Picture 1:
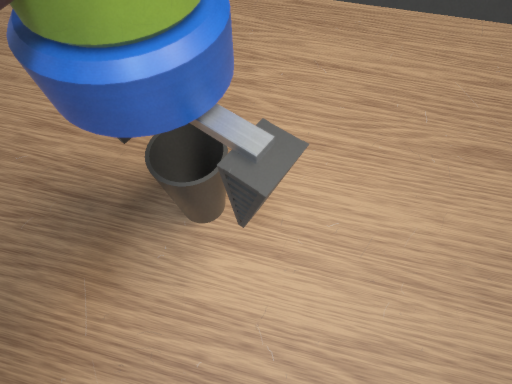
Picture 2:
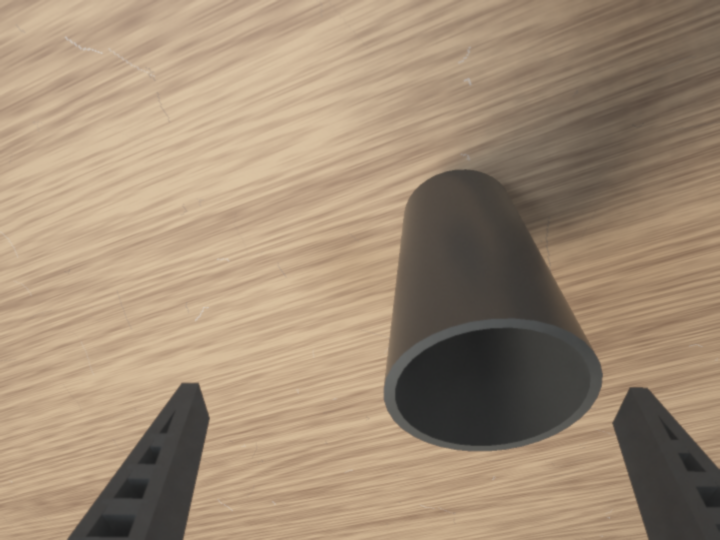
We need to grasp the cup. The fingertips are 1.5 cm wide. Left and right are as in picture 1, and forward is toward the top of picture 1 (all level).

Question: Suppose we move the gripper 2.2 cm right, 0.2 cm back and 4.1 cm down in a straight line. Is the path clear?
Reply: No
